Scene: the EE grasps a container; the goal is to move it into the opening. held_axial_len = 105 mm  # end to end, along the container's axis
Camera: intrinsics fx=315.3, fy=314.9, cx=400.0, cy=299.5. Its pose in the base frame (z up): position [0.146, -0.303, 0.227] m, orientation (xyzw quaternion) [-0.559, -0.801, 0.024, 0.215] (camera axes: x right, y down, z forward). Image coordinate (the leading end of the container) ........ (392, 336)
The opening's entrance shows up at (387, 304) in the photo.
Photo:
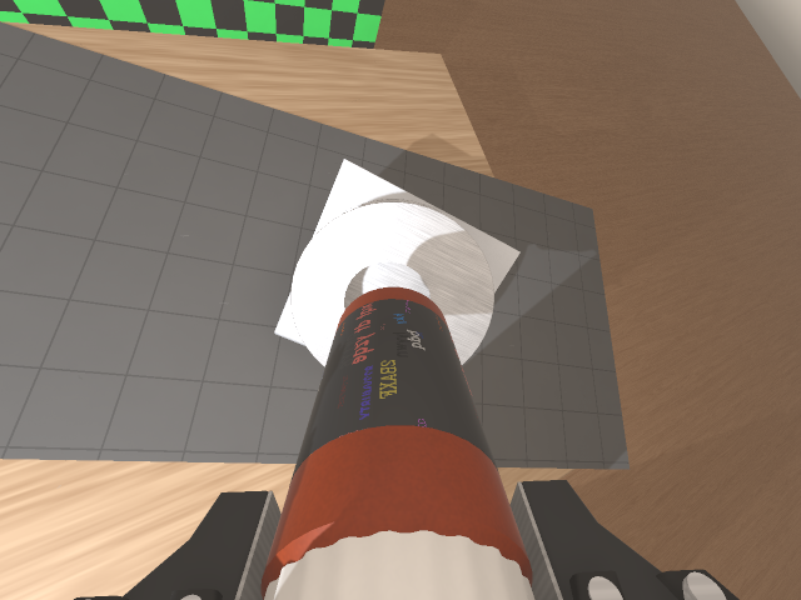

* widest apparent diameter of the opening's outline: 87 px
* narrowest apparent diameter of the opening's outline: 80 px
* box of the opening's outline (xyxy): [344, 261, 430, 342]
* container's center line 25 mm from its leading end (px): (393, 370)
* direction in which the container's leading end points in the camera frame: [-0.03, -0.42, 0.91]
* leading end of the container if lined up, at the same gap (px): (386, 356)
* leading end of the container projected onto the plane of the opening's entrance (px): (391, 288)
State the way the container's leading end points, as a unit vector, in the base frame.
[-0.70, 0.00, -0.72]
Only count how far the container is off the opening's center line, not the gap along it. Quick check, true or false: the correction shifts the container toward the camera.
False
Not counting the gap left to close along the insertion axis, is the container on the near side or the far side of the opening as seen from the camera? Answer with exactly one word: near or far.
near
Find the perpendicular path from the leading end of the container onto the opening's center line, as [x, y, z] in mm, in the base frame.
[8.2, 2.0, -7.0]
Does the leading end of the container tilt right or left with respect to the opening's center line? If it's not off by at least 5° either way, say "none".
none
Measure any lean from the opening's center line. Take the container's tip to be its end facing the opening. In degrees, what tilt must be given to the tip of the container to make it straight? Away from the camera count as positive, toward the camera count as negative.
+4°
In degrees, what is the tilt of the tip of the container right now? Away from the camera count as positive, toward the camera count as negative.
-4°
